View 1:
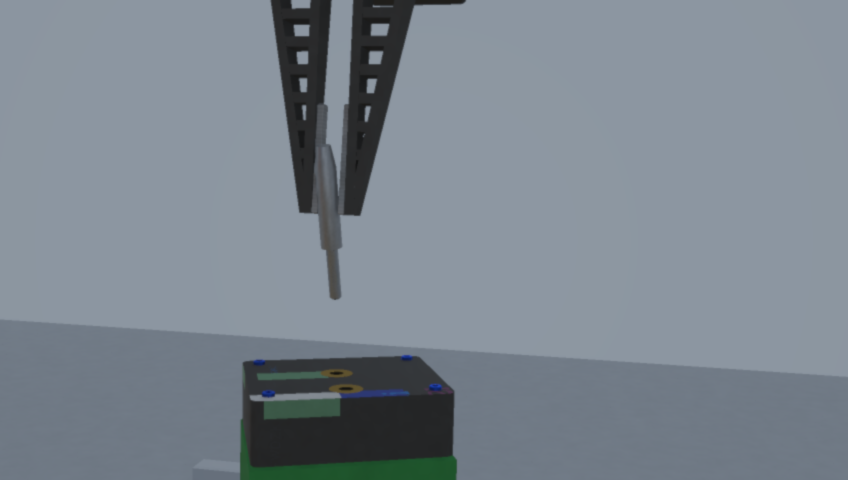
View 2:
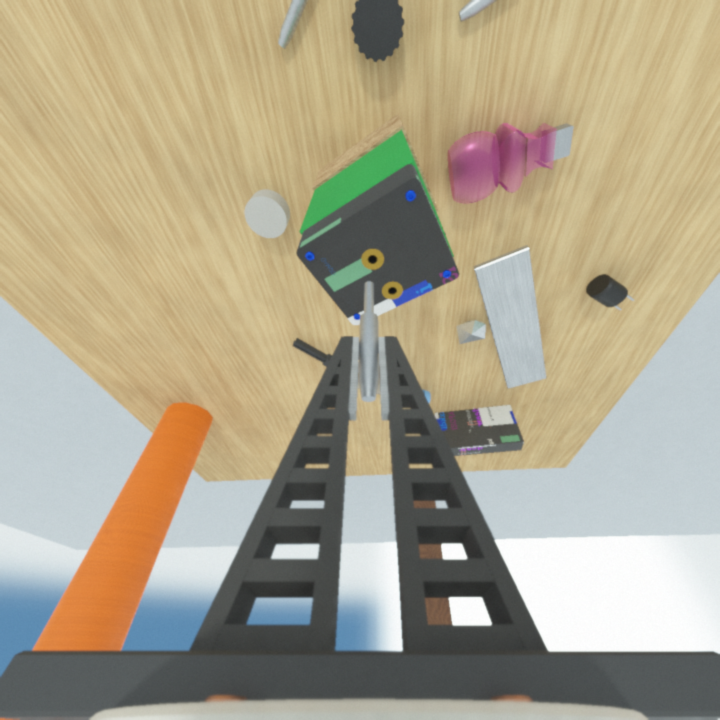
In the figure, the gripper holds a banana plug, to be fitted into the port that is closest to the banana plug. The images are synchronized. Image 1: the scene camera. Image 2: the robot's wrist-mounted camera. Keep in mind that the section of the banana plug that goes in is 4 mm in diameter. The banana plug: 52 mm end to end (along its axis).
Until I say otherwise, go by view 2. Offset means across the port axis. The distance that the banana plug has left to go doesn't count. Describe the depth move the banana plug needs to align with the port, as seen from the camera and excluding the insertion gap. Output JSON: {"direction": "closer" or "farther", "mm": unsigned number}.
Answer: {"direction": "farther", "mm": 2}
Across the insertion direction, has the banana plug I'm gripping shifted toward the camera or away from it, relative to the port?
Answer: It has shifted toward the camera.
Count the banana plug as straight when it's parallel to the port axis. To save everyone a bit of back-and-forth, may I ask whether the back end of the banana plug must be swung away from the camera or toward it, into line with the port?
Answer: Toward
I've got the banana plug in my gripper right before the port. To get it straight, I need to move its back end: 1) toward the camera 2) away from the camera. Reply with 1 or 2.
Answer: 1
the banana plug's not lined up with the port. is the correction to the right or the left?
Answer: to the right
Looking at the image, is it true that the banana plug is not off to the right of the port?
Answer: Yes
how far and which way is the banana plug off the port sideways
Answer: 2 mm left
